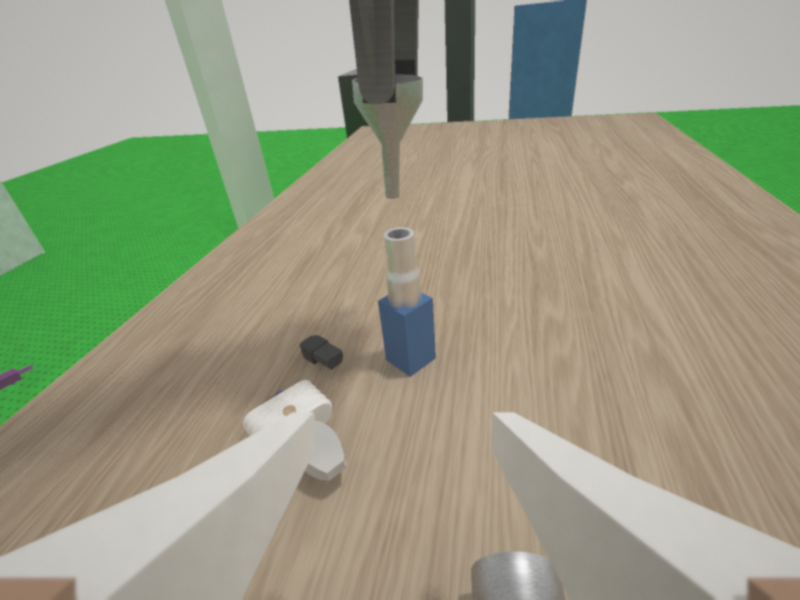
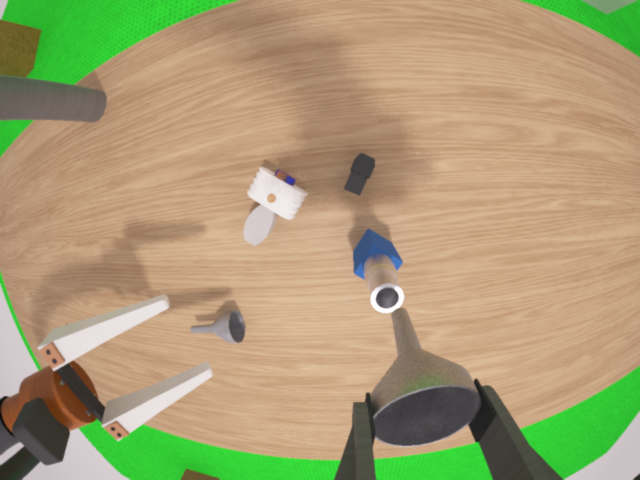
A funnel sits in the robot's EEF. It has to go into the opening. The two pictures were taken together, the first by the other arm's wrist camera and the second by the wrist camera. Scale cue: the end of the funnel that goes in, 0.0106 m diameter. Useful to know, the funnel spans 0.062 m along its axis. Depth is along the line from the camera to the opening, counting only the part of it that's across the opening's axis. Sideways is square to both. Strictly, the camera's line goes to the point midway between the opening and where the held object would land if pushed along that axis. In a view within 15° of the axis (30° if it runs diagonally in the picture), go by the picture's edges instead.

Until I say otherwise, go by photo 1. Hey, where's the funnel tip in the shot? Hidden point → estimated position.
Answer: (392, 196)
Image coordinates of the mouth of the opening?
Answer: (398, 233)
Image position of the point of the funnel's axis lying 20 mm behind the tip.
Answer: (391, 162)
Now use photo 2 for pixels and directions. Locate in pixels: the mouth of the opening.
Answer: (387, 298)
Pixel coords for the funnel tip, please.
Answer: (399, 314)
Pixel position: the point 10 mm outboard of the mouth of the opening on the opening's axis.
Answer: (389, 306)
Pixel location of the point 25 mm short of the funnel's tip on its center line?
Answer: (408, 347)
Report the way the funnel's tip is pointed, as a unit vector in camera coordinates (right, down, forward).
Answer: [0.07, -0.31, 0.95]
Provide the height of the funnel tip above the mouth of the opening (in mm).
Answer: 23.0
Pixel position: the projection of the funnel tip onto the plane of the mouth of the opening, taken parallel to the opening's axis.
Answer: (392, 294)
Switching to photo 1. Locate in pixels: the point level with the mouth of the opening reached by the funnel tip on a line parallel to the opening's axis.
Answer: (395, 231)
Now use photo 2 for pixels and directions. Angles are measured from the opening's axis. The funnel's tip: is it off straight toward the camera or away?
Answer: Toward, by 3°.
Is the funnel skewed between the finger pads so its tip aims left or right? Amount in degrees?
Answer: 3 degrees right
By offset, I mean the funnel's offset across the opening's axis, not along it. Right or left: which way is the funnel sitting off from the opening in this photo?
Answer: right
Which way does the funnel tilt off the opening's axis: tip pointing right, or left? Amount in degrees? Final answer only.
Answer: 1 degree right
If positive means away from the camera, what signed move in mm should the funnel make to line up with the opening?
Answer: +1.6 mm
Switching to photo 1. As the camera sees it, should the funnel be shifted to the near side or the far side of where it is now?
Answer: the near side
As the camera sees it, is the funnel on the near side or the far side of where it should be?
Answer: the far side
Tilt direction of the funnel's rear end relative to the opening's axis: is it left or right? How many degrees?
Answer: 3 degrees right
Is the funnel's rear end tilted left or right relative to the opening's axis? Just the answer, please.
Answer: right
